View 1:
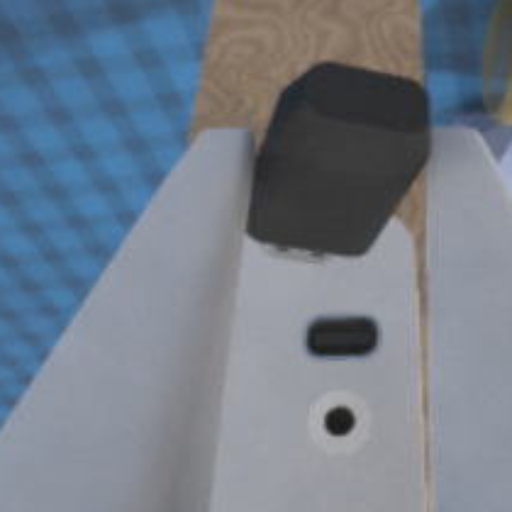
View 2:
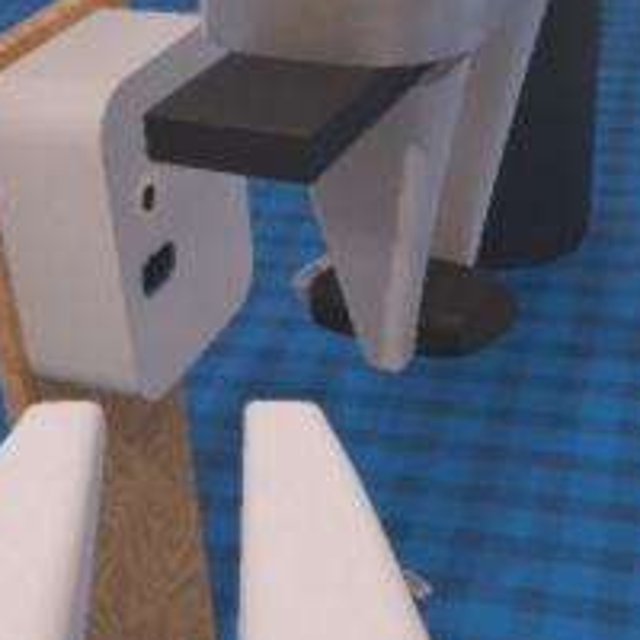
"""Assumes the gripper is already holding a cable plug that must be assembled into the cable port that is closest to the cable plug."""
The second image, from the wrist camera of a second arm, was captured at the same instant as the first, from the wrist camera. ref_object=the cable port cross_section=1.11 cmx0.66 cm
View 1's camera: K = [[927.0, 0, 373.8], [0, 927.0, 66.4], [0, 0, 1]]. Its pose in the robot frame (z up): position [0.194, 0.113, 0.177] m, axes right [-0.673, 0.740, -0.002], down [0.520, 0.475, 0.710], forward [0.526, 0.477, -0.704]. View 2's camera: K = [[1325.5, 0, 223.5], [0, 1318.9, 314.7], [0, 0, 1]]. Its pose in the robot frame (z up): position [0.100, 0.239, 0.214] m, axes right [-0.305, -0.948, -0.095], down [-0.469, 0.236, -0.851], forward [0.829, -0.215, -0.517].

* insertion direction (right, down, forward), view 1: [0.06, 0.70, 0.71]
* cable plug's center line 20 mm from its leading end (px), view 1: [333, 167]
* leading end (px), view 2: [315, 277]
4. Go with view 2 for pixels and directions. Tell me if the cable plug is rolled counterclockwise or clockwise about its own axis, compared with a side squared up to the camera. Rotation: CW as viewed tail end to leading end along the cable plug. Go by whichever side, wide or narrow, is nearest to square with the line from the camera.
counterclockwise
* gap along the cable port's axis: 27.7 mm
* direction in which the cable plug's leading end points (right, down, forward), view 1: [-0.28, 0.58, 0.77]
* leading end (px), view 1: [297, 240]
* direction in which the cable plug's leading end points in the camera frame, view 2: [-0.67, -0.20, 0.71]
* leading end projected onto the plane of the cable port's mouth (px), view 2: [168, 254]
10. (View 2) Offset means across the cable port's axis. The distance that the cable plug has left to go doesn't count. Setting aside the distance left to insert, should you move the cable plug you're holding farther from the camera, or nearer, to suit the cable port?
Nearer
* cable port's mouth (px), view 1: [342, 336]
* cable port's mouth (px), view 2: [158, 268]
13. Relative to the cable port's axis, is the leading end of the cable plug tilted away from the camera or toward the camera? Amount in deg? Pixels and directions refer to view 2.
20.8° away
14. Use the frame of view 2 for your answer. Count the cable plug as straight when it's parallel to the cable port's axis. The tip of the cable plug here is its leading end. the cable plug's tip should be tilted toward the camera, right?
yes
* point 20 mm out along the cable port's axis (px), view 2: [264, 285]
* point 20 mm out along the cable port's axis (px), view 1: [330, 266]
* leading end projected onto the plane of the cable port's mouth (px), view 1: [318, 342]
